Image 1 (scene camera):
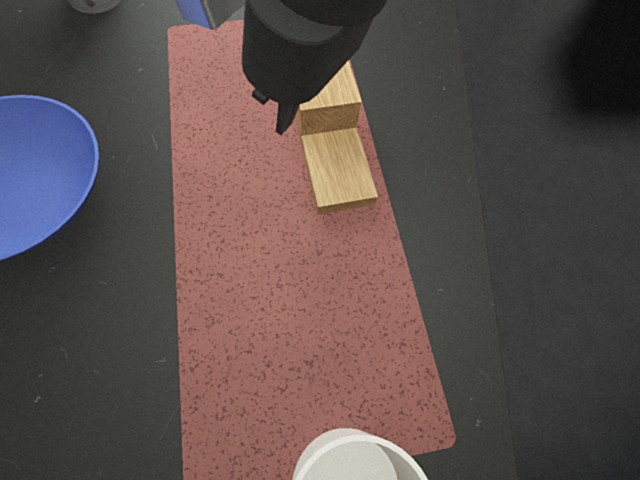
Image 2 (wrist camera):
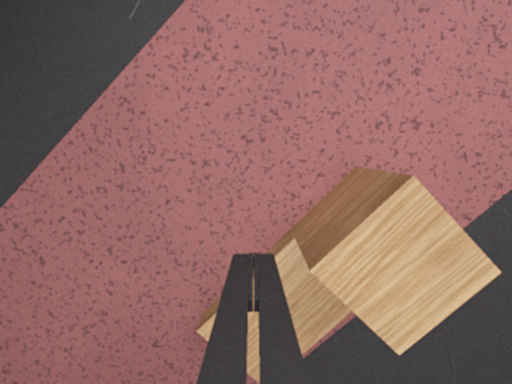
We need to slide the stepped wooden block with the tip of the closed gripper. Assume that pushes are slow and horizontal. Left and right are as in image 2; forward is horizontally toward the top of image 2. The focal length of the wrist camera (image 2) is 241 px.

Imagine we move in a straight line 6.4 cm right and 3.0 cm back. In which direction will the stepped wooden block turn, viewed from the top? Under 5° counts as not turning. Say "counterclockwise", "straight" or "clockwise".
straight

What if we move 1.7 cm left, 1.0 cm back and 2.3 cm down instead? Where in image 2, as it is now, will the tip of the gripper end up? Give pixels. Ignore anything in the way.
[221, 257]

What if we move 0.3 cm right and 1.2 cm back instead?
[261, 283]

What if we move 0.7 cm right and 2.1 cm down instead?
[266, 240]

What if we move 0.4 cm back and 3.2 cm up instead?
[253, 317]

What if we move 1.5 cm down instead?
[253, 244]

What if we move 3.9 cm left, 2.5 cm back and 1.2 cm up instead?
[156, 329]

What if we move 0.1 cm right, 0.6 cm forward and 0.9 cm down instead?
[255, 236]
